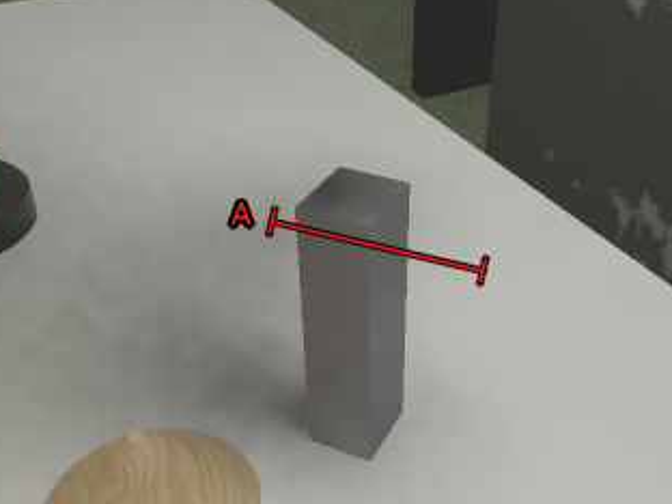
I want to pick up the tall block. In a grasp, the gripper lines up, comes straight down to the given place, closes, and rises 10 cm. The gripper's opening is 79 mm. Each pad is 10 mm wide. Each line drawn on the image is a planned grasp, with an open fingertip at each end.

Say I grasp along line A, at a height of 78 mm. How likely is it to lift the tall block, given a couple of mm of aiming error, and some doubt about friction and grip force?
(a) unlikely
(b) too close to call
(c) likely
c
